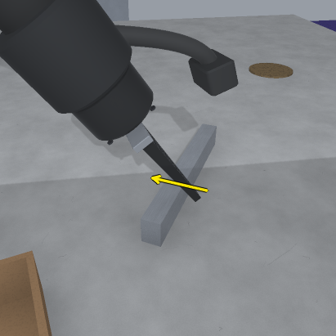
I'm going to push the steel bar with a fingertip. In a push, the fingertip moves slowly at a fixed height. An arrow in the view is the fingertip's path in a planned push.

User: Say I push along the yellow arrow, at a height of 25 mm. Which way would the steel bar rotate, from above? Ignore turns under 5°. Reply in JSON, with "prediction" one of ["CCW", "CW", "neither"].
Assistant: {"prediction": "CW"}

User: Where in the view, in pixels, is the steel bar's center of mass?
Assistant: [185, 173]

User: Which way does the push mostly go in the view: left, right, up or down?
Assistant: left

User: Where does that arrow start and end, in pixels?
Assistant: From [206, 190] to [152, 177]
